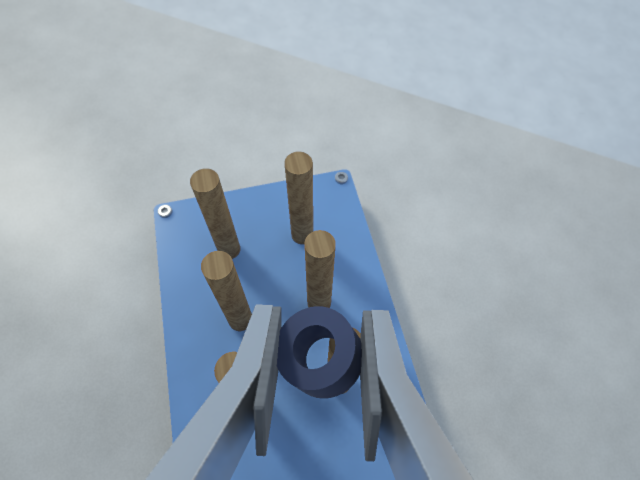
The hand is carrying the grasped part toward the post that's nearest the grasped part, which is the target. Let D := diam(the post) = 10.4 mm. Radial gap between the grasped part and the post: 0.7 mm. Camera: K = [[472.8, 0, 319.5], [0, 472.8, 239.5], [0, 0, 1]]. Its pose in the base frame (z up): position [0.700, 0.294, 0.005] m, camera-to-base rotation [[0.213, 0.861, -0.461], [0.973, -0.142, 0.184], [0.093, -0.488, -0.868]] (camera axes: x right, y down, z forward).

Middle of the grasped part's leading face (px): (326, 358)
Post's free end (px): (346, 342)
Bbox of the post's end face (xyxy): [329, 326, 363, 360]
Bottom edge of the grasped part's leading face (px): (326, 398)
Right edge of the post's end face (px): (363, 342)
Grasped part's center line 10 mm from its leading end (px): (315, 348)
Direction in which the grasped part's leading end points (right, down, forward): [0.28, 0.47, 0.84]
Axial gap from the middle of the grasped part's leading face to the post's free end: 4.6 mm
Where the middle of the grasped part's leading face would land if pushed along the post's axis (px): (325, 361)
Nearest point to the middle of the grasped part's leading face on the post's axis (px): (347, 338)
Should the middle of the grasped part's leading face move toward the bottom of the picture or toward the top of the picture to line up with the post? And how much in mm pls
Up, 5.7 mm
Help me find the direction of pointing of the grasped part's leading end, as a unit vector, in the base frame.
[0.08, 0.36, -0.93]
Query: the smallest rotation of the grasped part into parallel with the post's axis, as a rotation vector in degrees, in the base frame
[-16, 4, 0]
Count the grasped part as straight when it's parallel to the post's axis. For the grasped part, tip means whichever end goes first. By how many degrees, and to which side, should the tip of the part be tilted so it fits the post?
17° to the left
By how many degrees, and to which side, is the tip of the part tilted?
17° to the right
